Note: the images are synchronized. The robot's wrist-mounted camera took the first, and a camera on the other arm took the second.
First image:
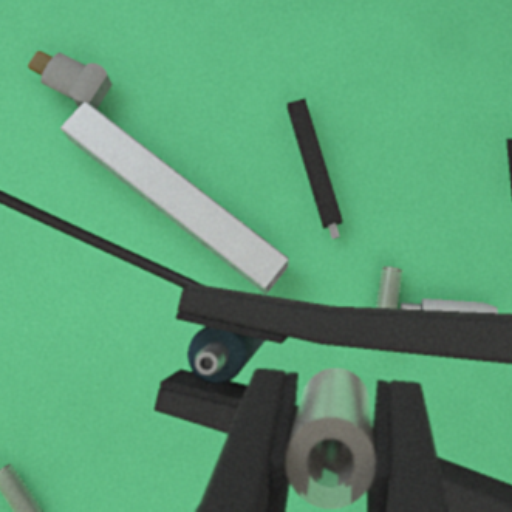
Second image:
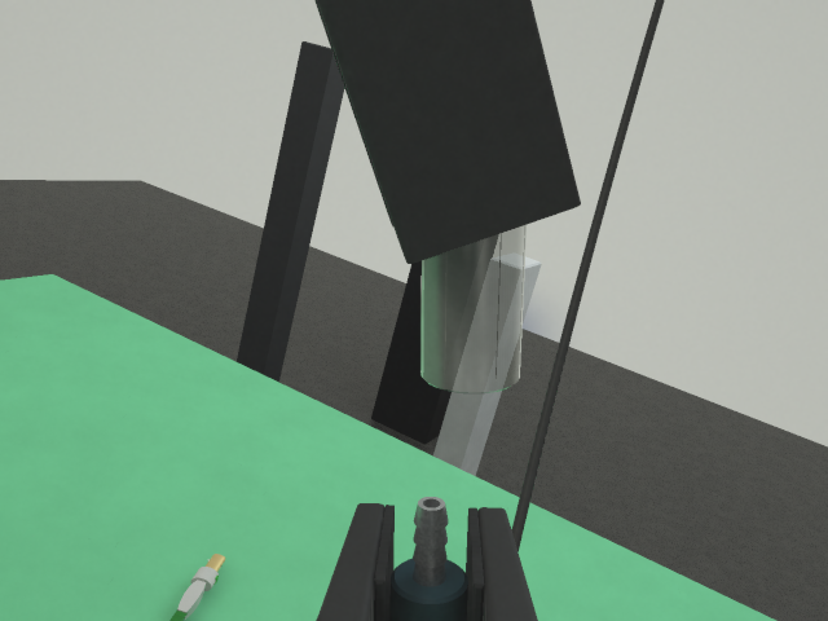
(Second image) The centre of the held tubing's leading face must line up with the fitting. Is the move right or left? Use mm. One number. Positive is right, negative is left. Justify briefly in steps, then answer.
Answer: Leading end at x=470, y=376, fitting at x=431, y=503
Gap along the axis ≈ 30.1 mm
Pushed straight on, it lands at x=460, y=611
Its miss has a component of 32.0 px right
Scale that way ≈ 7.42 px/mm
Offset = 32.0 / 7.42 = 4.3 mm
Answer: -4.3
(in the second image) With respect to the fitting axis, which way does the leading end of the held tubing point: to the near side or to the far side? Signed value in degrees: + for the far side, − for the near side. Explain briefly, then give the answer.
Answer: Leading end at x=470, y=376
10 mm back along its center line: x=472, y=287
If it were straight, that would be at x=473, y=287
The difference has a component of 0.2 px to the near side
At about 2.36 px/mm, that's 0.2 / 2.36 = 0.1 mm
Its back end leans asin(0.1 / 10) = 1° that way, so its leading end points to the far side
Answer: 1
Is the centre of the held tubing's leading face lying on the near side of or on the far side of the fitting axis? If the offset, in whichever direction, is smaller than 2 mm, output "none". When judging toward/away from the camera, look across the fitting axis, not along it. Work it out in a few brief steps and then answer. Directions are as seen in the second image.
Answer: Leading end at x=470, y=376, fitting at x=431, y=503
Gap along the axis ≈ 30.1 mm
Pushed straight on, it lands at x=460, y=611
Its miss has a component of 105.6 px to the near side
Scale that way ≈ 4.24 px/mm
Offset = 105.6 / 4.24 = 24.9 mm
Answer: near side
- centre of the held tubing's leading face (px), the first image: x=335, y=402
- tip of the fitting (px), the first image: x=206, y=363
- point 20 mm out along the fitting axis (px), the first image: x=187, y=380
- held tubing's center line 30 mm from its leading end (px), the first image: x=331, y=450
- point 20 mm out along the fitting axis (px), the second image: x=435, y=378
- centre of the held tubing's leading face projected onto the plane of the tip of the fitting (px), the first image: x=338, y=373
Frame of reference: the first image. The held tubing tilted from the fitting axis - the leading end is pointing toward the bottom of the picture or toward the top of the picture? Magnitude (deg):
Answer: up, 1°
